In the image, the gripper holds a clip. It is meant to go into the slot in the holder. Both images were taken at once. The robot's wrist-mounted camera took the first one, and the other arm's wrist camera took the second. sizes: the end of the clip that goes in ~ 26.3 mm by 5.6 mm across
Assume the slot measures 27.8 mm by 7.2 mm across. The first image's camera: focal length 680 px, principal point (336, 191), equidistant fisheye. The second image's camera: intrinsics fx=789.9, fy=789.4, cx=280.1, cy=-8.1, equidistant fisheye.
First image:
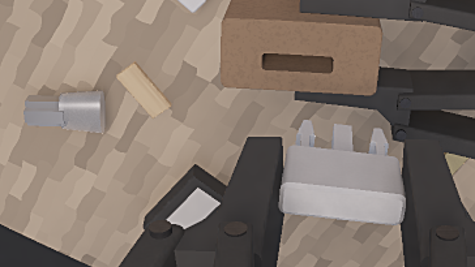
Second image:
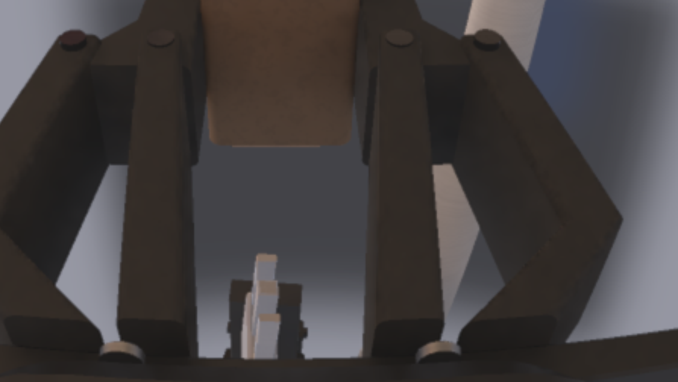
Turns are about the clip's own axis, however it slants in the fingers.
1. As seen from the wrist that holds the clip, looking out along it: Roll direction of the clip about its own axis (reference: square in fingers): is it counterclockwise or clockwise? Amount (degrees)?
6 deg clockwise
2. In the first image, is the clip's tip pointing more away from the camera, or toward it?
away
